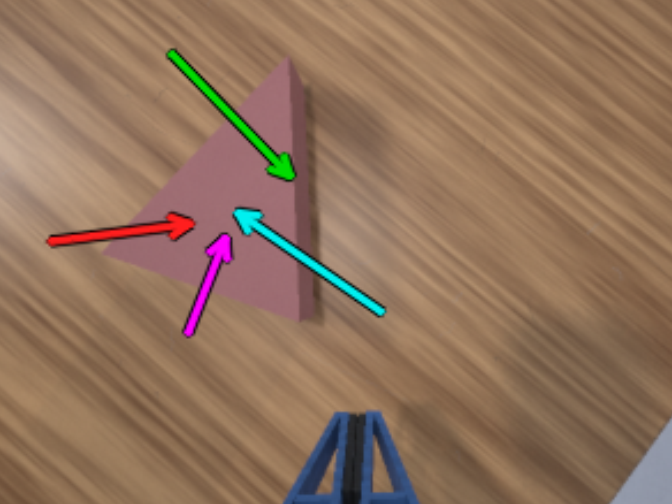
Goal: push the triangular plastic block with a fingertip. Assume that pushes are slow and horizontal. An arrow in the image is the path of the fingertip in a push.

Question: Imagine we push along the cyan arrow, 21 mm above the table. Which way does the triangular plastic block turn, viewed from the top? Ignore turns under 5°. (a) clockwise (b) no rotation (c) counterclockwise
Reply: a
